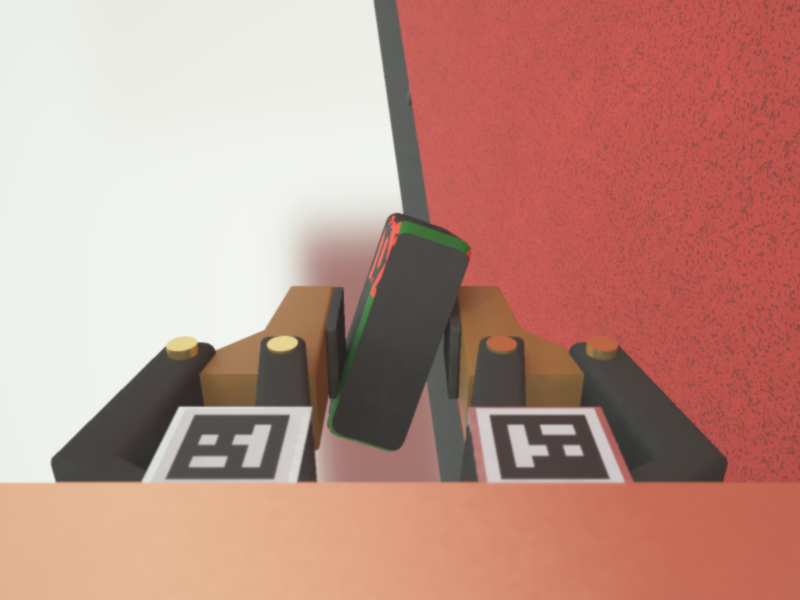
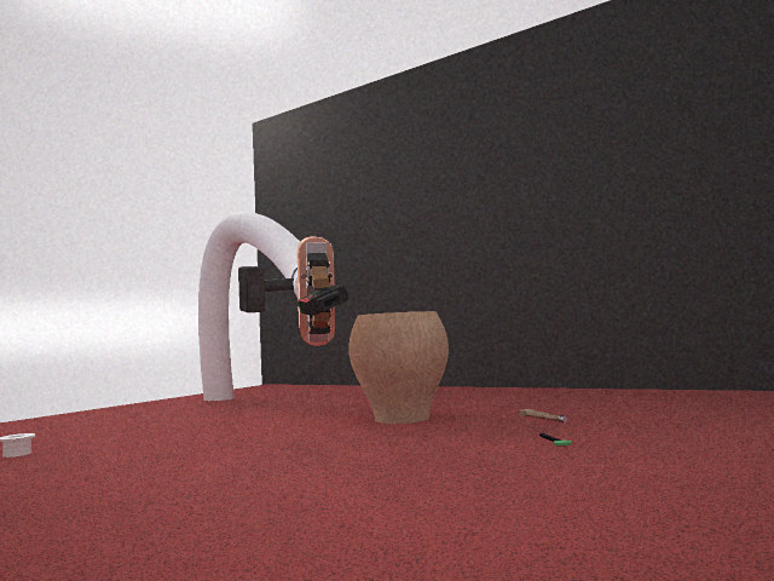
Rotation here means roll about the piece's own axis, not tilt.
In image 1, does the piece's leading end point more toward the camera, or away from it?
away
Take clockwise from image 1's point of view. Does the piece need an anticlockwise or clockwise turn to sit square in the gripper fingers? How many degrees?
anticlockwise, 19°
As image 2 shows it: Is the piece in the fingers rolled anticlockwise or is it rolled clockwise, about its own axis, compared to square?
anticlockwise
